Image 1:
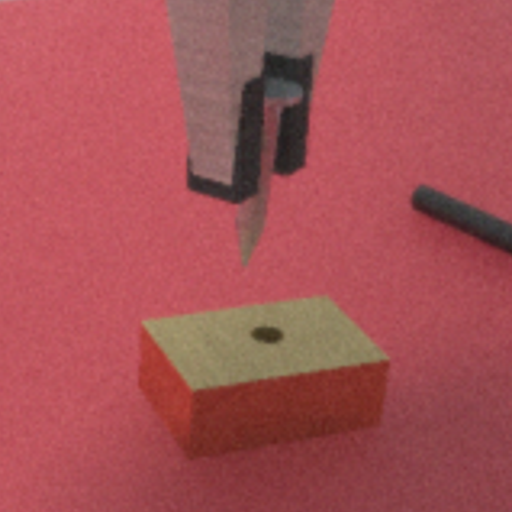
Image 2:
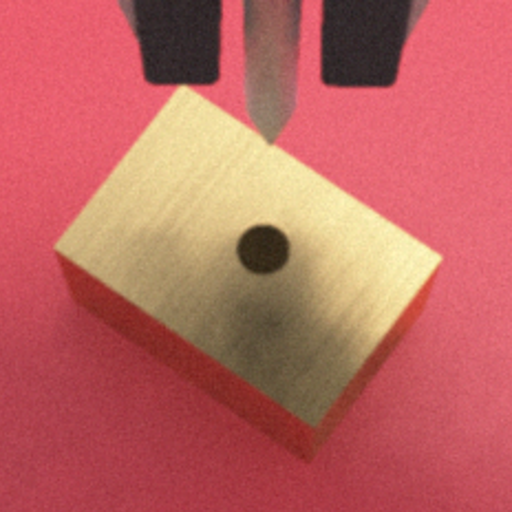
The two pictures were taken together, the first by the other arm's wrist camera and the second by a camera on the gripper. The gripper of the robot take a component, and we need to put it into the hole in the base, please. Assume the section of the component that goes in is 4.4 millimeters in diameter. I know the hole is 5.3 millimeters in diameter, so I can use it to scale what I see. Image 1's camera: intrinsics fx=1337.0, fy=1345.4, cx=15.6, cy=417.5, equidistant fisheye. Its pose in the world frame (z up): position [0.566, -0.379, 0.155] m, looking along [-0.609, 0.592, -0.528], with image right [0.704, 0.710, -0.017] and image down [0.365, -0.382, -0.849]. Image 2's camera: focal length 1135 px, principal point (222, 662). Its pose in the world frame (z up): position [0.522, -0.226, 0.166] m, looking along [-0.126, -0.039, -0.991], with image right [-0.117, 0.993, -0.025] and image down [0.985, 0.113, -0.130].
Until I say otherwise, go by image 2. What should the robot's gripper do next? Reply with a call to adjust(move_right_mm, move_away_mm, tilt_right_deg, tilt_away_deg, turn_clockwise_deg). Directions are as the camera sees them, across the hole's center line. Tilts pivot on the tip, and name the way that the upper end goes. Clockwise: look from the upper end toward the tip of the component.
adjust(-0.4, -5.1, 0, 4, 0)
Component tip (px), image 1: (244, 265)
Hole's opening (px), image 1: (267, 334)
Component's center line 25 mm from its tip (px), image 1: (265, 107)
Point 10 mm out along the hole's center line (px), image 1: (272, 273)
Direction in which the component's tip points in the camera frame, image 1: [-0.04, 0.82, 0.57]
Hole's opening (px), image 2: (263, 249)
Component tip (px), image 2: (270, 143)
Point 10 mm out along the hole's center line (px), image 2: (264, 193)
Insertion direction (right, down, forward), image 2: [0.02, 0.13, 0.99]
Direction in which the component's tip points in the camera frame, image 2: [0.03, 0.05, 1.00]
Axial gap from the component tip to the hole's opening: 9.6 mm
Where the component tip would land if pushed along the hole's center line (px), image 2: (268, 200)
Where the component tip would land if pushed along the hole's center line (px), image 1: (240, 323)

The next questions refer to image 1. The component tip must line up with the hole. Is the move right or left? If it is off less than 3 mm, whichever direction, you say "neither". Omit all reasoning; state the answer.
Right
